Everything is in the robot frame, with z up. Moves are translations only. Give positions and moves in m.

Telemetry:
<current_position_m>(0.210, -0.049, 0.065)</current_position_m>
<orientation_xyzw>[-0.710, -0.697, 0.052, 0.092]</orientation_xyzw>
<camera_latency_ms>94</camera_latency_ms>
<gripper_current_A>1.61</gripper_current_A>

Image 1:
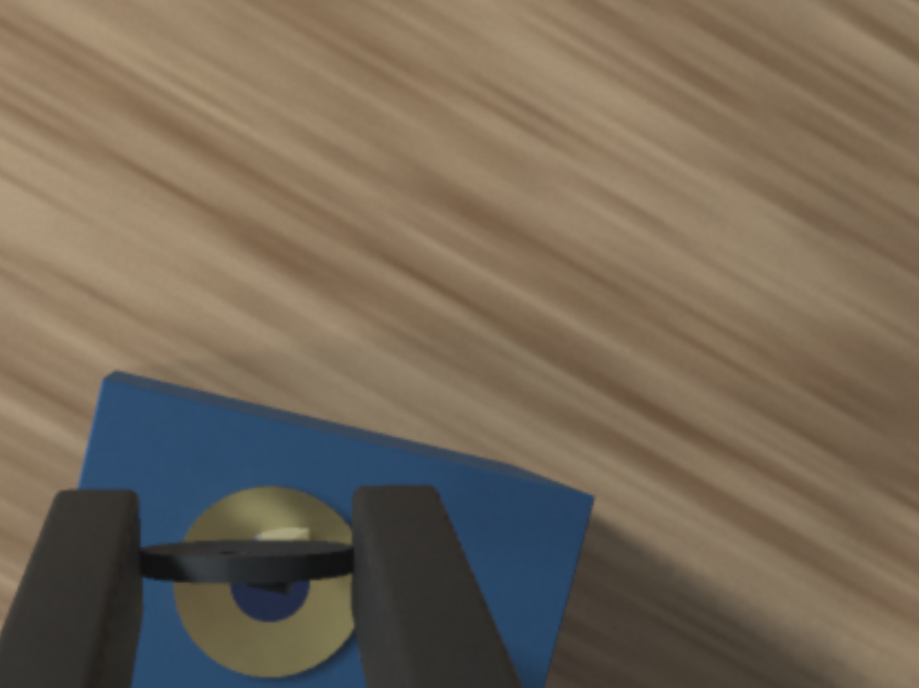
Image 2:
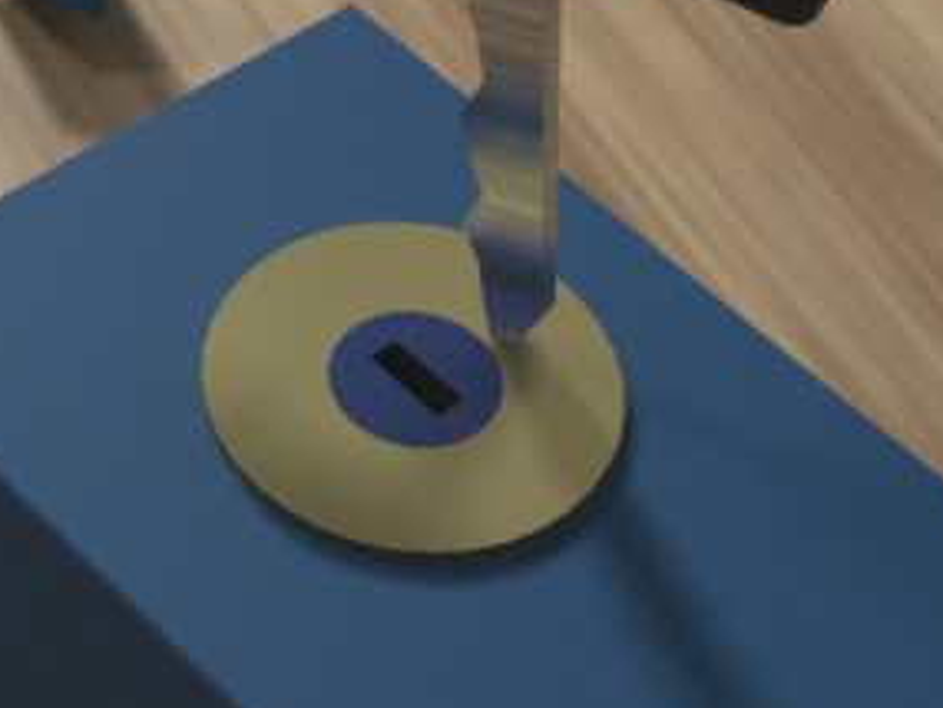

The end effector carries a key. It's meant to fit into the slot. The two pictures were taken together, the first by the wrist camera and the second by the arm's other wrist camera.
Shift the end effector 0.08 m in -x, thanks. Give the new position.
(0.130, -0.049, 0.065)
